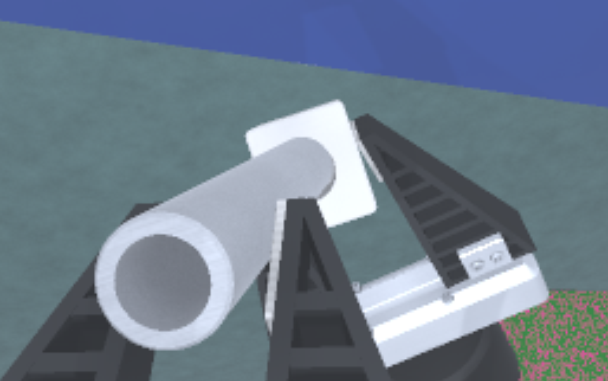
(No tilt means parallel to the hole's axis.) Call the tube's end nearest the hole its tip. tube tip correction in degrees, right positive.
-5
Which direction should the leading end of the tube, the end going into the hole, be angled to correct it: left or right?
left
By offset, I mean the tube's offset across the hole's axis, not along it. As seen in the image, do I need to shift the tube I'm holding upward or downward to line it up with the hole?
downward
